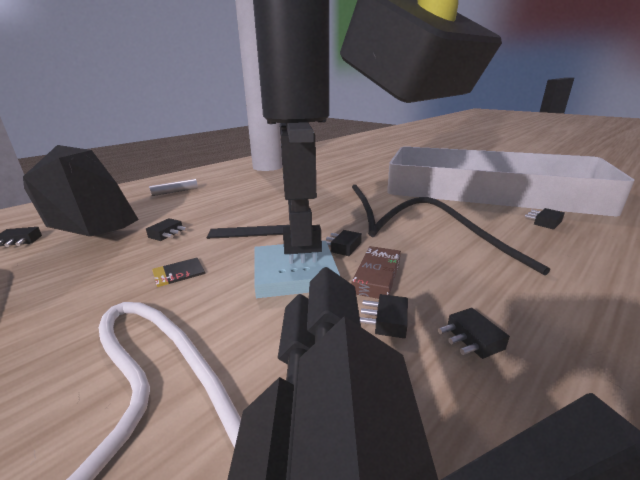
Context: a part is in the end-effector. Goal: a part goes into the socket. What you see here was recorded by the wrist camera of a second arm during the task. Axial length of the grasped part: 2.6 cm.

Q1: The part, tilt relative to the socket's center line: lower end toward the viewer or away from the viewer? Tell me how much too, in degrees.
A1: 0°
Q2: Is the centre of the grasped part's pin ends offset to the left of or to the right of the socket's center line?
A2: right
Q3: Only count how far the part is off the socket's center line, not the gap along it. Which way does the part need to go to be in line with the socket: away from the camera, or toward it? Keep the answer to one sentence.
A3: It needs to go toward the camera.
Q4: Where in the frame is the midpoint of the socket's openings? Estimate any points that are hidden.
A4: x=294, y=269
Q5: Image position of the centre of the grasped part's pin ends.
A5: x=303, y=262
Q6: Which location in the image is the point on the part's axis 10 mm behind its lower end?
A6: x=302, y=249
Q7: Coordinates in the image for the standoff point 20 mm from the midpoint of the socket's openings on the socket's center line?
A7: x=292, y=243
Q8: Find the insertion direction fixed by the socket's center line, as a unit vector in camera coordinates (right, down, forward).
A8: [0.02, 0.89, 0.45]
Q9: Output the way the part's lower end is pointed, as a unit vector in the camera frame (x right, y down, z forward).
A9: [0.02, 0.89, 0.45]
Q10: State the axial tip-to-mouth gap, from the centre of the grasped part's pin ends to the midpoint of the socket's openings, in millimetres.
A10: 0.1
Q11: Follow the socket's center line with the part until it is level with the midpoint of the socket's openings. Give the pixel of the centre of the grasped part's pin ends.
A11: x=303, y=262
